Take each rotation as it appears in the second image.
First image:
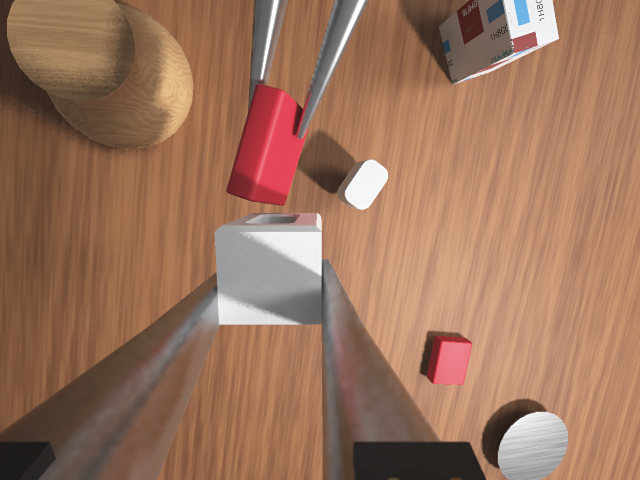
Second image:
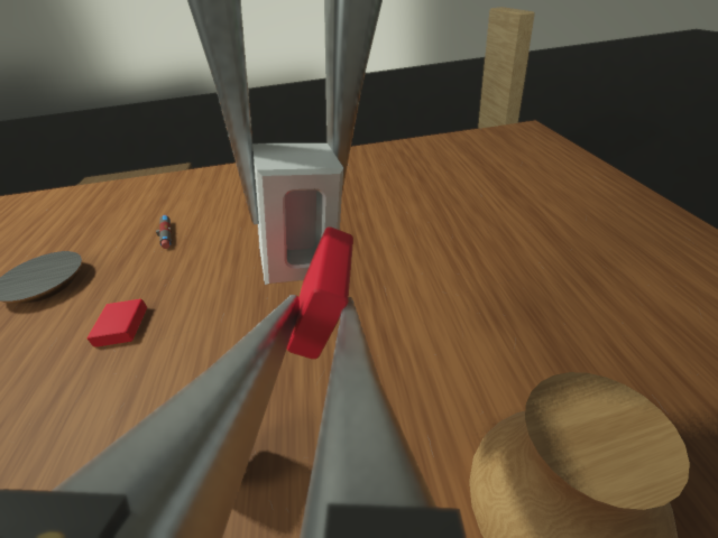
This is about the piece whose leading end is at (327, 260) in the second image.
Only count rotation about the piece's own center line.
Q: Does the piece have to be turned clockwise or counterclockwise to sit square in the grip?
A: counterclockwise
